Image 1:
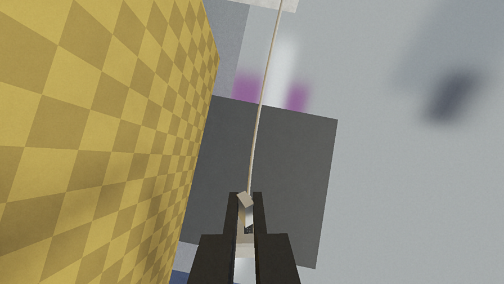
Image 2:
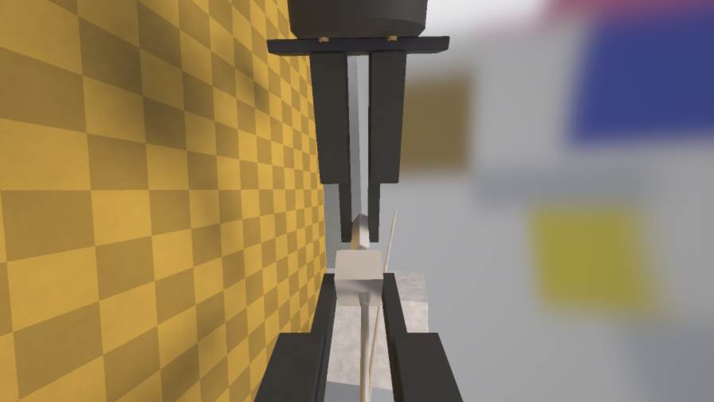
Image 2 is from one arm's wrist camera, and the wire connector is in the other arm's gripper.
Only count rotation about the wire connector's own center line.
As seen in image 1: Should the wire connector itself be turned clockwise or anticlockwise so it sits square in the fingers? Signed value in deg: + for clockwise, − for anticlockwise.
30.5

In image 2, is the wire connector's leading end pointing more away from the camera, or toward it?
toward
